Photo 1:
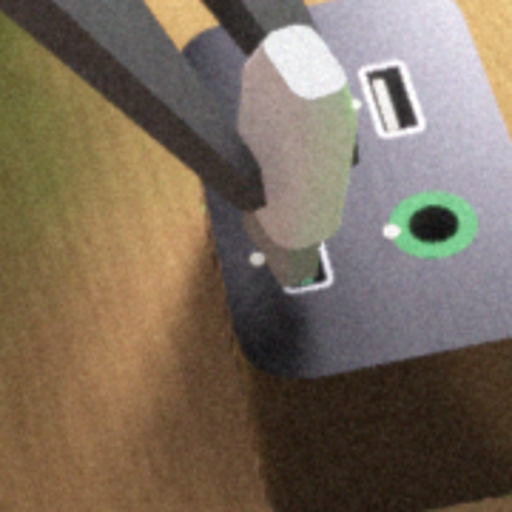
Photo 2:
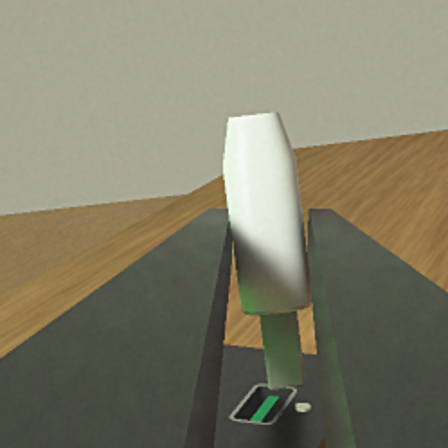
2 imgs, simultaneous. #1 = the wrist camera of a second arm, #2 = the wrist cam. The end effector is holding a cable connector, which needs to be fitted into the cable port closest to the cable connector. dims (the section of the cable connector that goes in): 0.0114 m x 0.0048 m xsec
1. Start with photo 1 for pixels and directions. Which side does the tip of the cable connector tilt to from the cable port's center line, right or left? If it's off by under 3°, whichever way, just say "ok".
Left
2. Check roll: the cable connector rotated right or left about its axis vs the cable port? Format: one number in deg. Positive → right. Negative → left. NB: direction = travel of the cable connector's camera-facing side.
+17
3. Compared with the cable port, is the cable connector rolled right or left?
Right
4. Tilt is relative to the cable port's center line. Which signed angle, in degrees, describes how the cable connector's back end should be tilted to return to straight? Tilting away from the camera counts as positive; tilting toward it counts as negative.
+6°
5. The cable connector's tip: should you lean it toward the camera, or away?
toward
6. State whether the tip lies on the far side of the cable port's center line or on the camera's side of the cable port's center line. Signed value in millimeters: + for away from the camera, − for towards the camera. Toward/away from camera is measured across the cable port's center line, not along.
-2
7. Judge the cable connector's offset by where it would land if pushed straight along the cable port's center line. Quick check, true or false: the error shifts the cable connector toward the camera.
True
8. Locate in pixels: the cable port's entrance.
(299, 252)
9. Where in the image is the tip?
(279, 249)
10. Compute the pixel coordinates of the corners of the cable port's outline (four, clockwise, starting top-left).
(271, 222), (310, 214), (329, 282), (288, 291)
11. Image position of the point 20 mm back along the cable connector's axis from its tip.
(292, 148)
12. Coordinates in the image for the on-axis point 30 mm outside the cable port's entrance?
(275, 83)
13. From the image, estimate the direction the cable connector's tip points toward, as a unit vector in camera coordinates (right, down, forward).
[-0.04, 0.66, 0.75]
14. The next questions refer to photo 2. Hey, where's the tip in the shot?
(287, 378)
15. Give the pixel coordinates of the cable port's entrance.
(264, 403)
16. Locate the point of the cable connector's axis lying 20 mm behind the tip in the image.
(268, 231)
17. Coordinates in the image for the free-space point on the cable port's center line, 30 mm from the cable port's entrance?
(263, 185)
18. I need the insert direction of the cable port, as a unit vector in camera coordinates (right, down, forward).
[0.00, 0.96, 0.27]
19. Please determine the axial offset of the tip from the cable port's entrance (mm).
3
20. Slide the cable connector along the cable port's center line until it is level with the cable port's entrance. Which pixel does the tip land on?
(286, 400)
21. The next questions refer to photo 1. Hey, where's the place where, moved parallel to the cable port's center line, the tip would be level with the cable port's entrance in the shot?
(282, 267)
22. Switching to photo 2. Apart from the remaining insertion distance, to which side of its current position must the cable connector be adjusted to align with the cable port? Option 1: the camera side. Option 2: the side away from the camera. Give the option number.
1
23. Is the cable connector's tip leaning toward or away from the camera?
It's leaning toward the camera.
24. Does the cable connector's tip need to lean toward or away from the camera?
It needs to lean away from the camera.
